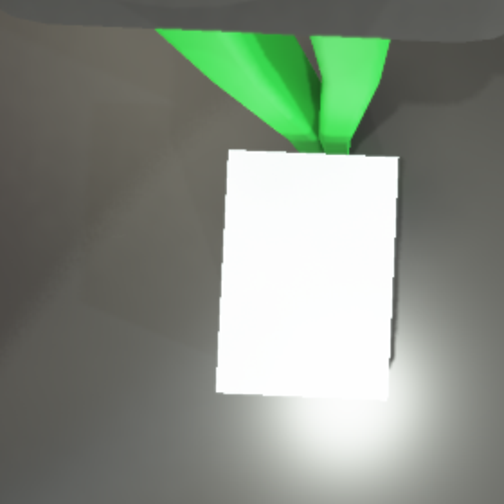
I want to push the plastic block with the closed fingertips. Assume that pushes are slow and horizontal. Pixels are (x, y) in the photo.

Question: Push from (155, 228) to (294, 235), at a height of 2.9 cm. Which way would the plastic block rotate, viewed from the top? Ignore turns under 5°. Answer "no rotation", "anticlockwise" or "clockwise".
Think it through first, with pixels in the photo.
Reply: In the photo, it goes mostly right.
The center of mass is at (316, 277).
The push's line passes above the center of mass.
Pushing right, above the center of mass, turns it clockwise.
Answer: clockwise
